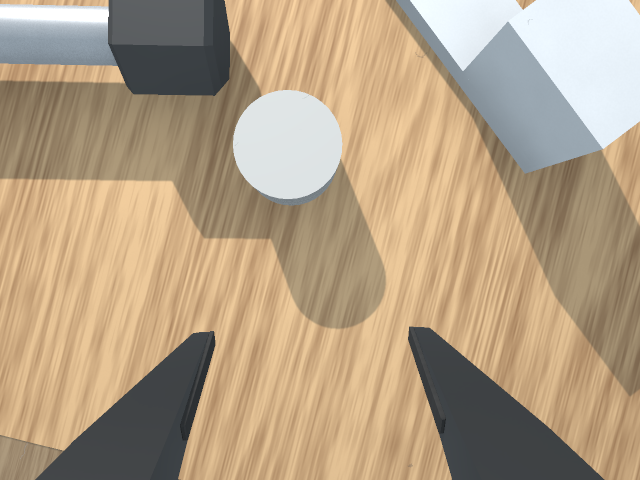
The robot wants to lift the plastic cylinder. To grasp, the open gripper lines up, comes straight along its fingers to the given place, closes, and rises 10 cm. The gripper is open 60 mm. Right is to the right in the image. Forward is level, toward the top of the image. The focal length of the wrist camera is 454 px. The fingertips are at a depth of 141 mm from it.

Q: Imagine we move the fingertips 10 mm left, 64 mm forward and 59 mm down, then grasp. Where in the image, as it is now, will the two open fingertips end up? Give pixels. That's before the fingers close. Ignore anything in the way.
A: (220, 162) and (356, 160)

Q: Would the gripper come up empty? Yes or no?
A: No

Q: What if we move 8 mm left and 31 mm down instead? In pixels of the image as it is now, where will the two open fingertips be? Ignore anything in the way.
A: (211, 320) and (370, 316)

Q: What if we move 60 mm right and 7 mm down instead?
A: (402, 331) and (584, 327)
